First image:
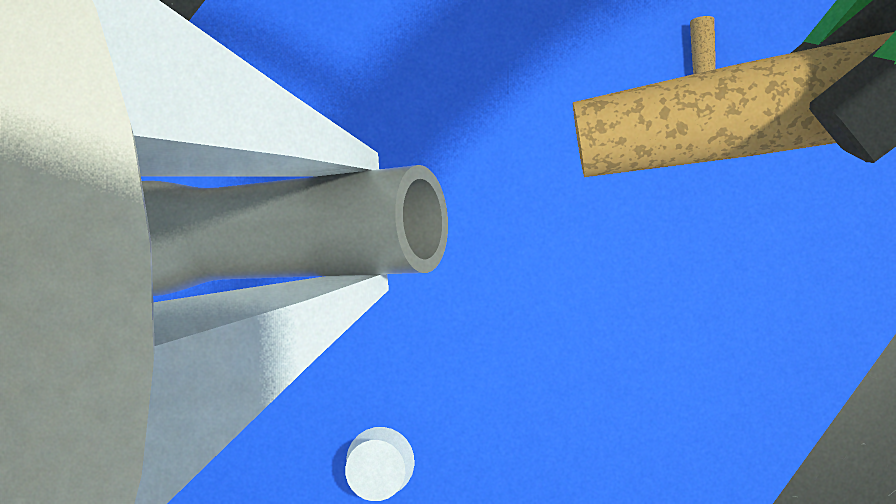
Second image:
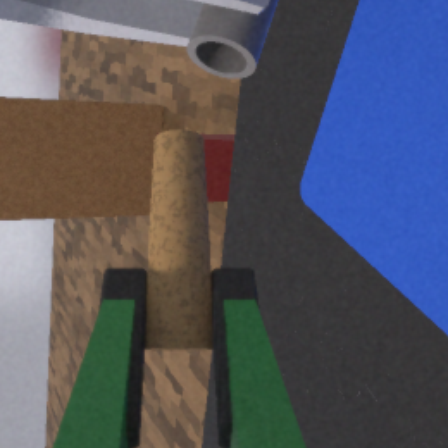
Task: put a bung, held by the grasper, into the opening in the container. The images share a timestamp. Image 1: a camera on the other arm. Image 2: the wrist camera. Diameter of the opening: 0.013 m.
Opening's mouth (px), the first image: (423,219)
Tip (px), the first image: (578,140)
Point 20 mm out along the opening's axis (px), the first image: (541,210)
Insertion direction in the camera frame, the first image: [-0.89, 0.04, 0.45]
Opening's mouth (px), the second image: (221,58)
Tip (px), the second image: (179,139)
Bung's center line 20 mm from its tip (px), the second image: (179,232)
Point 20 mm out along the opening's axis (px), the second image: (195,130)
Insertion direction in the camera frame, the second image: [0.32, -0.90, 0.30]
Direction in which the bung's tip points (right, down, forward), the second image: [0.00, -0.95, 0.31]
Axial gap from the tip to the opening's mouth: 27.5 mm
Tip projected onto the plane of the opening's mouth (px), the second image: (218,32)
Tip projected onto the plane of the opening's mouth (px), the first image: (404,160)
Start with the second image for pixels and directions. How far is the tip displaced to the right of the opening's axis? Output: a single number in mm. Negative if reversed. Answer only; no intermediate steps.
-2.7
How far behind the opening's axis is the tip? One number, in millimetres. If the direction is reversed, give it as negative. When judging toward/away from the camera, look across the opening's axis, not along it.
-10.0
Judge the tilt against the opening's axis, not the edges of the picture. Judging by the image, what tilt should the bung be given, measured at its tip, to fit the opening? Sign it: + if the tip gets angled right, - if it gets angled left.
18°
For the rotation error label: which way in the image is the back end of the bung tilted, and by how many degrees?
Right, 18°
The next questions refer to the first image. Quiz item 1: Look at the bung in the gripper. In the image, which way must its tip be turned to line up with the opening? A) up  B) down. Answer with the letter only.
A
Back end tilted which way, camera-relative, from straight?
Away from the camera.
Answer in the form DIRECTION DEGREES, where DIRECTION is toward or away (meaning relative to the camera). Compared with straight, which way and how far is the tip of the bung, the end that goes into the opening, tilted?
toward 18
